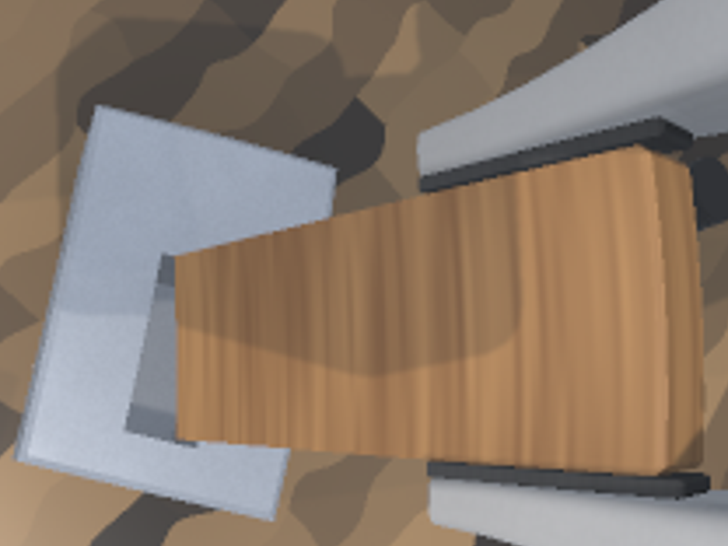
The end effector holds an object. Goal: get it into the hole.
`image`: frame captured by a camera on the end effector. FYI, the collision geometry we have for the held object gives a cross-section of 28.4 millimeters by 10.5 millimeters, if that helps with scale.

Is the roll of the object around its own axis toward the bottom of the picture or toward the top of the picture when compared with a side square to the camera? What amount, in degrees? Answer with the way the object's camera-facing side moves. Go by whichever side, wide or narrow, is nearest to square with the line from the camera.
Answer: Up, 4 degrees

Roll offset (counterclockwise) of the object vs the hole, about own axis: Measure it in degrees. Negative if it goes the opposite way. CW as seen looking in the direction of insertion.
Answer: 15

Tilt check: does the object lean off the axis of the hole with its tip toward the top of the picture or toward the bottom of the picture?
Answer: Up

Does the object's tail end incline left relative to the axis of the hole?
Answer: No

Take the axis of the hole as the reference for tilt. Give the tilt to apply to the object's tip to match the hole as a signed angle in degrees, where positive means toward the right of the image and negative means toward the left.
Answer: +21°

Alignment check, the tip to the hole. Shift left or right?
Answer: Left

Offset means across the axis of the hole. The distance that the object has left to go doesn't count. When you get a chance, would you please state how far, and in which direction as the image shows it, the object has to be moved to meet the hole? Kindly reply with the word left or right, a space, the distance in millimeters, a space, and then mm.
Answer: left 2 mm
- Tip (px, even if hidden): (201, 348)
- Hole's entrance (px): (180, 349)
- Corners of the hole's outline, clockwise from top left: (161, 252), (232, 271), (196, 448), (123, 431)
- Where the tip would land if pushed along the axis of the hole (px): (191, 353)
